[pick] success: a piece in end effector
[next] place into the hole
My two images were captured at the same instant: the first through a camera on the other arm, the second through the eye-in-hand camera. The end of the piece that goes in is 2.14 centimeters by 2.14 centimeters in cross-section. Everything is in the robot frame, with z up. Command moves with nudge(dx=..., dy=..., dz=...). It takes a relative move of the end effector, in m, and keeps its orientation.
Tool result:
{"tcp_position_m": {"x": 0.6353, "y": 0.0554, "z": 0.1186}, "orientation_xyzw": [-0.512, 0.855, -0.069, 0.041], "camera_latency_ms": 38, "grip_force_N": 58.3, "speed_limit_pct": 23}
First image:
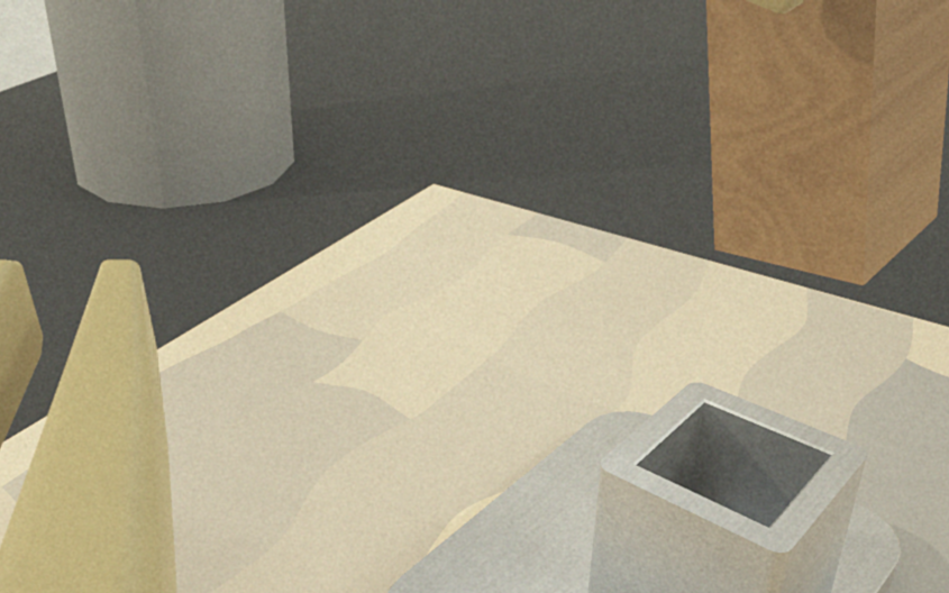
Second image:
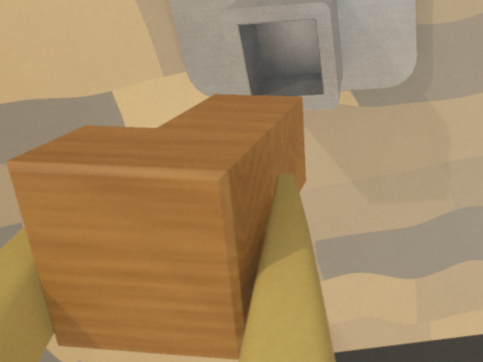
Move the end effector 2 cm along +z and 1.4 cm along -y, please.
nudge(dx=0.0000, dy=-0.0140, dz=0.0200)
